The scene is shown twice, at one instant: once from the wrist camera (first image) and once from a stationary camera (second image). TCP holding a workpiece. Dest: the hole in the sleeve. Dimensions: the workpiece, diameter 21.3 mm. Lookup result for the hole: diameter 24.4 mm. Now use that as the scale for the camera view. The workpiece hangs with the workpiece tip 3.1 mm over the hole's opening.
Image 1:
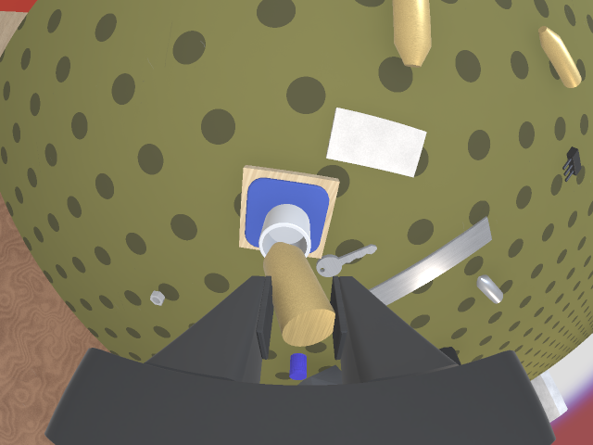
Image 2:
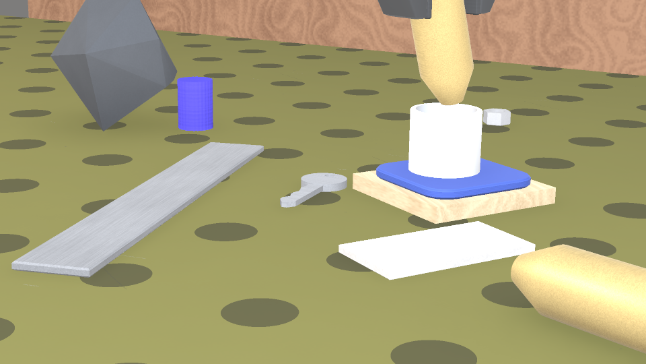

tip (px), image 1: [279, 249]
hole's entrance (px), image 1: [284, 246]
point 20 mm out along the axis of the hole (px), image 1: [282, 269]
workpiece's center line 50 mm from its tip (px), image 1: [306, 319]
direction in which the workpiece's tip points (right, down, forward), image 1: [-0.26, -0.44, 0.86]
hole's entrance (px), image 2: [446, 109]
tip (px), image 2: [451, 100]
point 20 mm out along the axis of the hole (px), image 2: [448, 58]
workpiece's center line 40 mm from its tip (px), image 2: [435, 4]
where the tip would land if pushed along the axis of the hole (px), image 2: [451, 108]
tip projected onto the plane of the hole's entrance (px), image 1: [279, 246]

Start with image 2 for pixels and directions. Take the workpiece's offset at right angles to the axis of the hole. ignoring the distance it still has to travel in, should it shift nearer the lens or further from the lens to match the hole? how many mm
nearer the lens, 2 mm

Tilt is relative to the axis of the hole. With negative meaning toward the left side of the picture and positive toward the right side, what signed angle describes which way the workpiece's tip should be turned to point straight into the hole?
-11°

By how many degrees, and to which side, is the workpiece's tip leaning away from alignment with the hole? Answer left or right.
11 degrees, right

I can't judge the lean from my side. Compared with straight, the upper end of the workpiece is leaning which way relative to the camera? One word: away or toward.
toward

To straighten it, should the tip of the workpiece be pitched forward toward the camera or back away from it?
The tip should be pitched forward toward the camera.
